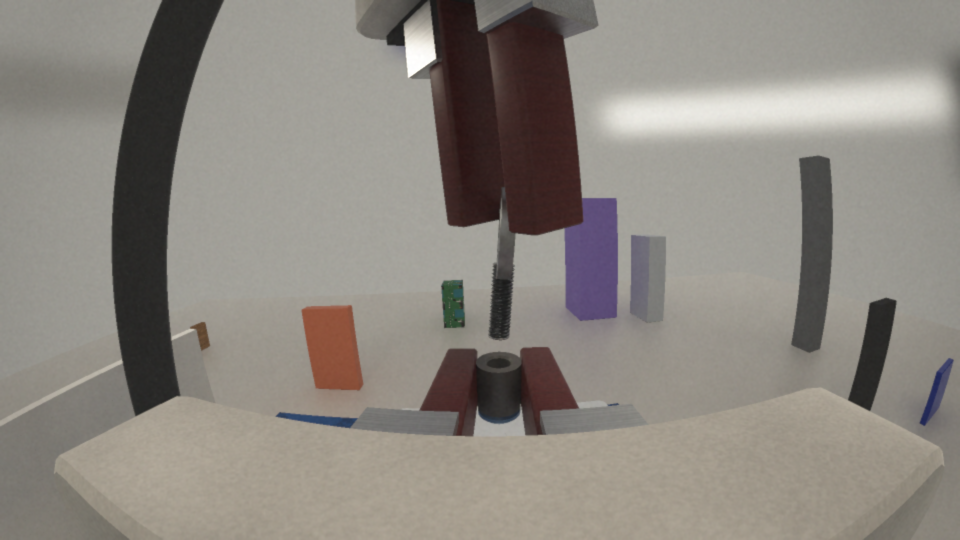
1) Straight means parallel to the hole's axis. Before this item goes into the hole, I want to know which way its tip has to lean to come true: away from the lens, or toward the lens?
Away from the lens
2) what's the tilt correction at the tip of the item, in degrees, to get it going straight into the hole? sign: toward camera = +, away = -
-4°
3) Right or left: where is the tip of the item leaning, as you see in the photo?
left
